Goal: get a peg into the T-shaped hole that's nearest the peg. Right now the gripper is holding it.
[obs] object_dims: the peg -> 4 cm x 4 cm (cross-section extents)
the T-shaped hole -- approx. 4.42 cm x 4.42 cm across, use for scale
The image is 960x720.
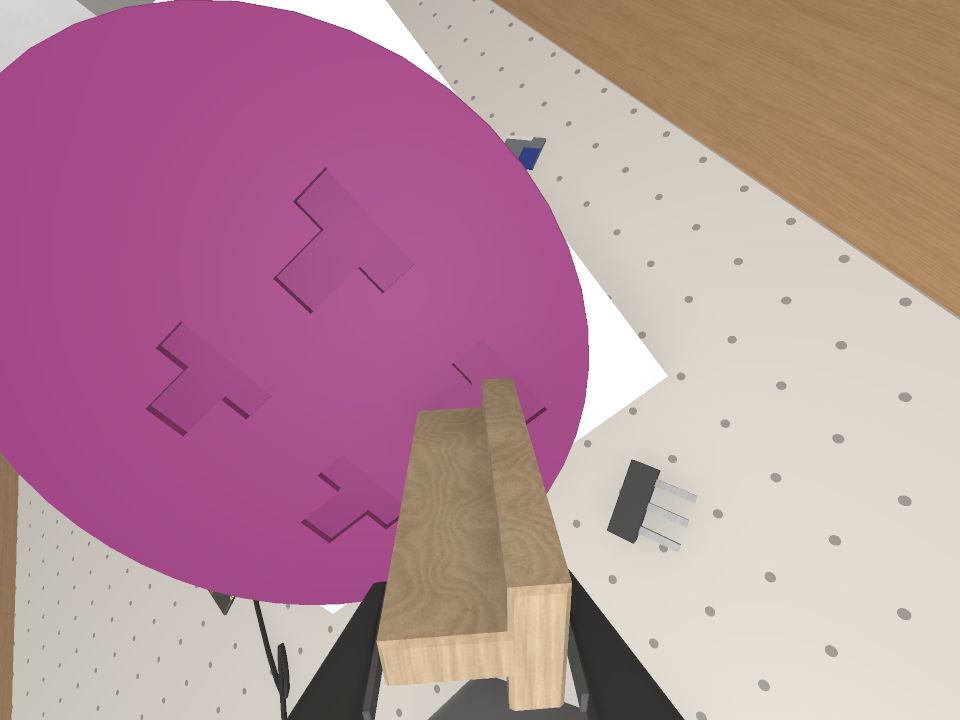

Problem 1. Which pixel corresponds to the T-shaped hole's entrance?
[477, 406]
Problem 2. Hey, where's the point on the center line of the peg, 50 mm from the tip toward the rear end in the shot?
[469, 503]
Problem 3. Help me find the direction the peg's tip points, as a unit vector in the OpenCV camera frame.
[-0.05, -0.39, 0.92]
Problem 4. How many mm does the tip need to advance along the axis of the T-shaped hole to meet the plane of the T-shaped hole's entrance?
5.5 mm
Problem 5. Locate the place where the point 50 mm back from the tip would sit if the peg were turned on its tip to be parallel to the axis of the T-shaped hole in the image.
[467, 501]
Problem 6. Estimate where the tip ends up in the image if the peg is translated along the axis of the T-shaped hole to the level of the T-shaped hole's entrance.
[466, 414]
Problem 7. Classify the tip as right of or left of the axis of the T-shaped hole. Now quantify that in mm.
Left, 4.8 mm
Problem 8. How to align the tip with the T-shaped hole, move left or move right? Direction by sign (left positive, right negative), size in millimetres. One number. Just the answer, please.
-4.8
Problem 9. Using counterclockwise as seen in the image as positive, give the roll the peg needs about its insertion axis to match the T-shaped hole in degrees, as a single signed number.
38.4
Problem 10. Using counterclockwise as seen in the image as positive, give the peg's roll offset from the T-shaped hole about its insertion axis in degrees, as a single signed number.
-38.4
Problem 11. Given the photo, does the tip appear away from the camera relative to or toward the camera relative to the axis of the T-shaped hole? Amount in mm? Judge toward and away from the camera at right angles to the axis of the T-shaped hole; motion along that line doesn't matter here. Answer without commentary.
Away, 4.2 mm
